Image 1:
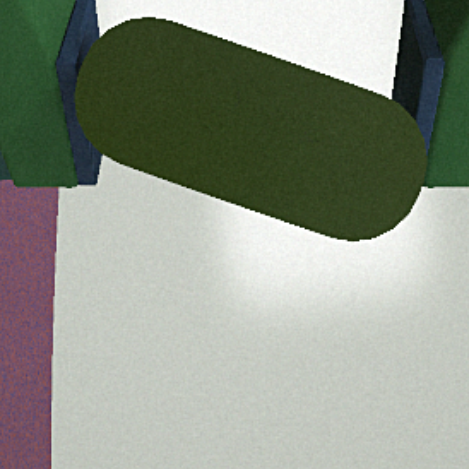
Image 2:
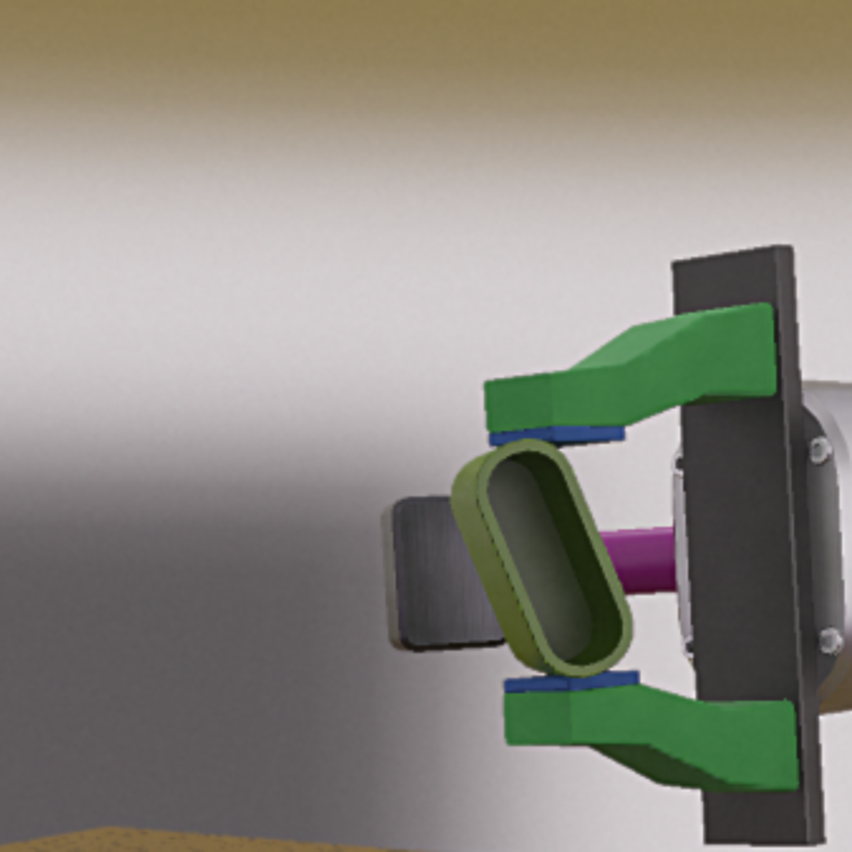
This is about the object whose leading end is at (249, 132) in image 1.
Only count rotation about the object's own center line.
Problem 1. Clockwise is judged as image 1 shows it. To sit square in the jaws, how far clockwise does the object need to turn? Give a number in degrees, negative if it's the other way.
-19
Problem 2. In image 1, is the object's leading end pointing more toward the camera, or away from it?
Away
